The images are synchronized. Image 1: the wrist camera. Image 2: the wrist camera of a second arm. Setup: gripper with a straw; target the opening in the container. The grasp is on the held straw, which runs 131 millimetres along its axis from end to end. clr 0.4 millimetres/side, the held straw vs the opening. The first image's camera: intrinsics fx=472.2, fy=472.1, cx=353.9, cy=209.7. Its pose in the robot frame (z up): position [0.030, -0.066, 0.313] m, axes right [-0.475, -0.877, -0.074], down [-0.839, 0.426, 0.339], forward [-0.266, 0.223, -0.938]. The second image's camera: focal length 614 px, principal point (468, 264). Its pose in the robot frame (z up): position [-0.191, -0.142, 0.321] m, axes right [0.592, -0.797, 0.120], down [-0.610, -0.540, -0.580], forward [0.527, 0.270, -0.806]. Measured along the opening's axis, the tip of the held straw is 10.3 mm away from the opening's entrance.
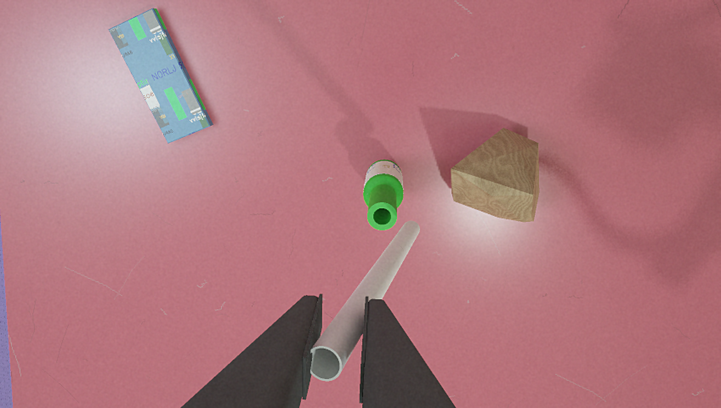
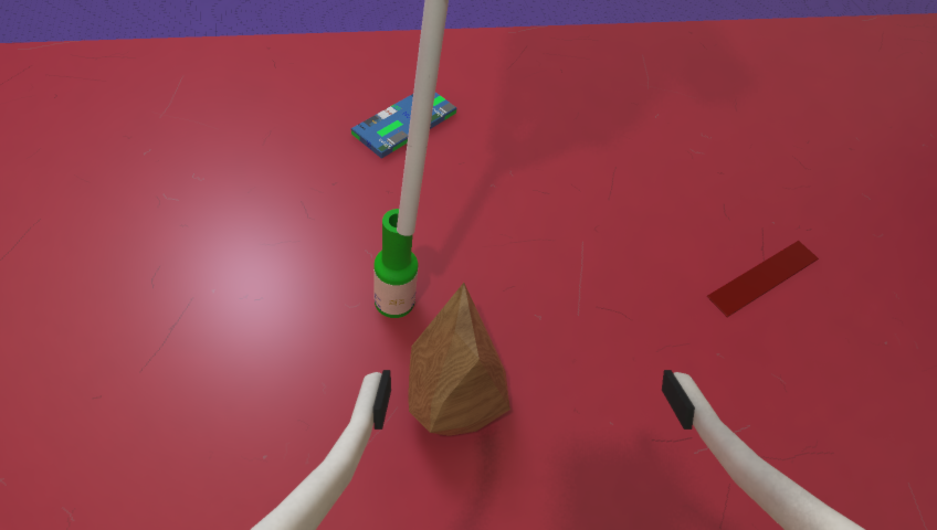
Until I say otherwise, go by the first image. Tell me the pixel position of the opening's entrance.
(382, 216)

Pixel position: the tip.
(411, 229)

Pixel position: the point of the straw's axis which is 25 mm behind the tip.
(402, 241)

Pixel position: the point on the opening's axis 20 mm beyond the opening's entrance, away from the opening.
(381, 231)

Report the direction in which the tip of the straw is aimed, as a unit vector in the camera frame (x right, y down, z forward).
[0.26, -0.19, 0.95]

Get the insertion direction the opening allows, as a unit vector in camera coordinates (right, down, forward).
[0.07, -0.34, 0.94]

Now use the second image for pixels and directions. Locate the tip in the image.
(405, 230)

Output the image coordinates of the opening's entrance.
(398, 220)

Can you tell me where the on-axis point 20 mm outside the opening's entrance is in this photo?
(399, 192)

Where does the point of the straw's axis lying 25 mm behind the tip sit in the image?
(411, 184)

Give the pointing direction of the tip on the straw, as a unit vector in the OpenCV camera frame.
[-0.17, 0.75, 0.64]

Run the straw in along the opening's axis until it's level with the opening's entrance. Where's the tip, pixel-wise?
(404, 243)

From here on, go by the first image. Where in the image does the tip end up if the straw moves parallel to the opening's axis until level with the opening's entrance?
(410, 221)

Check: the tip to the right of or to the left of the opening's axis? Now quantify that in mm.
Right, 14.1 mm

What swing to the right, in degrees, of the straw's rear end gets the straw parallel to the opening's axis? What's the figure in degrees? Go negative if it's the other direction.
10

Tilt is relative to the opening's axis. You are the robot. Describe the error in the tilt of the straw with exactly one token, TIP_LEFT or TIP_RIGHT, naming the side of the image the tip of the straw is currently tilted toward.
TIP_RIGHT

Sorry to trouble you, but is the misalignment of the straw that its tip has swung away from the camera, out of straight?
Yes

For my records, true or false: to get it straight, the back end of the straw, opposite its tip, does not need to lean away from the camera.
False

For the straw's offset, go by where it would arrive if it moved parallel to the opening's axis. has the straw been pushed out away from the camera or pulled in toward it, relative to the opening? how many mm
pushed out away from the camera, 2.9 mm
